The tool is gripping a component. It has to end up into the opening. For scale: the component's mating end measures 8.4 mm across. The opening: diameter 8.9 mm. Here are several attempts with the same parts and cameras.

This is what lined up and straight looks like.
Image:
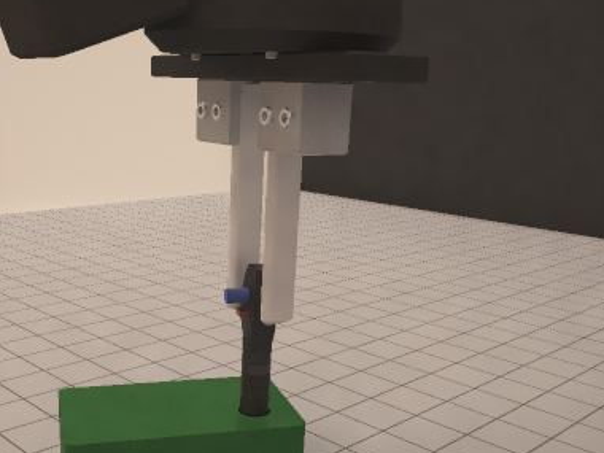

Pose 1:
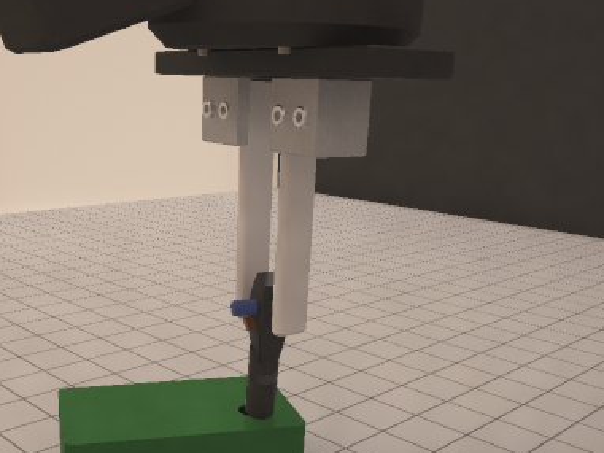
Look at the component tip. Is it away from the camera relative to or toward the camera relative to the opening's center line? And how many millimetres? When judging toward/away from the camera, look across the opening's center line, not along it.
Toward, 4 mm
